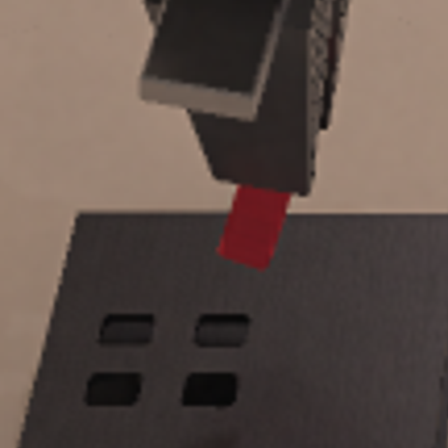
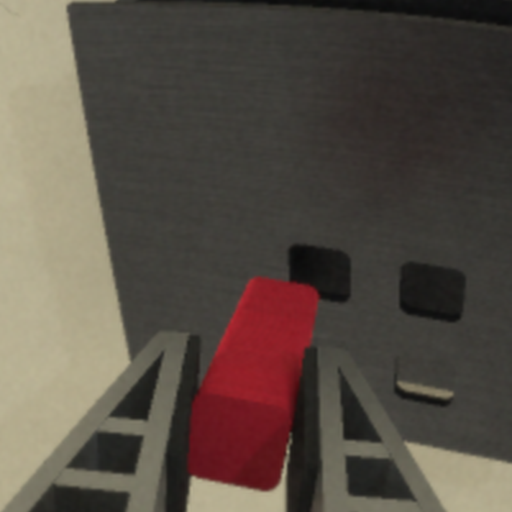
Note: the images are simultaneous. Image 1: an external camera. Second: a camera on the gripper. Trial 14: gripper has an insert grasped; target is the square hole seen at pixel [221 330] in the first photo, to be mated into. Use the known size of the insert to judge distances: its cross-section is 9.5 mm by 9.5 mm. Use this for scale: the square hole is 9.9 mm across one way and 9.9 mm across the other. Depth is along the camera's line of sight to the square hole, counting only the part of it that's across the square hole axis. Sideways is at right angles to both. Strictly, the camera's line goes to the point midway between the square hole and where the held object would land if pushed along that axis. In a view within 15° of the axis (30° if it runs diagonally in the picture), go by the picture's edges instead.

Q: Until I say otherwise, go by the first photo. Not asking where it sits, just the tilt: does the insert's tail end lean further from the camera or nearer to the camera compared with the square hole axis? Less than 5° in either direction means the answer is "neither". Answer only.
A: nearer
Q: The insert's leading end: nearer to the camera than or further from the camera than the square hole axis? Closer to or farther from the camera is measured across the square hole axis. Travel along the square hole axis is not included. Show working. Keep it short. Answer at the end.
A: The first photo: leading end at [248, 244], square hole at [221, 330]
The second photo: leading end at [279, 314], square hole at [319, 273]
Let g be the gap along the axis, d the offset away from the first photo's camera, and s the offset to the right in the first photo
s ≈ 6.2 mm
In the first photo it looks 14.7 mm out along the axis: 0.8 g + 0.6 d = 14.7
In the second photo it looks -2.2 mm across the axis (right is positive): -0.84 d - 0.55 s = -2.2
Solving: g = 19.5 mm, d = -1.4 mm
Answer: nearer
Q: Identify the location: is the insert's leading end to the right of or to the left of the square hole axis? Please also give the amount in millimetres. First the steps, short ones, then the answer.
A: Leading end at [248, 244], square hole at [221, 330]
Gap along the axis ≈ 19.5 mm
Pushed straight in, it lands at [256, 331]
Its miss has a component of 34.2 px to the right
Scale that way ≈ 5.48 px/mm
Offset = 34.2 / 5.48 = 6.2 mm
Answer: 6.2 mm right
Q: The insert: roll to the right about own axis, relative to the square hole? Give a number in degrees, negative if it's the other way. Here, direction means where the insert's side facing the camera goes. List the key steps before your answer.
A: Across its leading end, its midline runs from [223, 236] to [273, 253]
Matched to the square hole, that would run from [222, 238] to [273, 250]
So it's rolled about 8° to the left
Answer: -8
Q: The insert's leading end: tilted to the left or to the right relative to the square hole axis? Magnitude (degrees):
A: 15° left
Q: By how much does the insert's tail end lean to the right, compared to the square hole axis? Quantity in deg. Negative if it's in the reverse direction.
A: 15
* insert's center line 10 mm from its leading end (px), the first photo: [259, 208]
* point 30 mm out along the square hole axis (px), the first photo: [208, 194]
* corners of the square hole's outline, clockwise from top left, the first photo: [198, 313], [251, 314], [245, 347], [191, 346]
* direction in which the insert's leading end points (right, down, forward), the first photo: [-0.24, 0.61, 0.76]
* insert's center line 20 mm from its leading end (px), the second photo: [259, 376]
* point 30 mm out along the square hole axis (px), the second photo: [252, 402]
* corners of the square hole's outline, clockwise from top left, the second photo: [287, 242], [350, 251], [350, 304], [289, 294]
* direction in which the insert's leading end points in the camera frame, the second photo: [0.13, -0.44, 0.89]
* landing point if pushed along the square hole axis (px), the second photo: [321, 238]
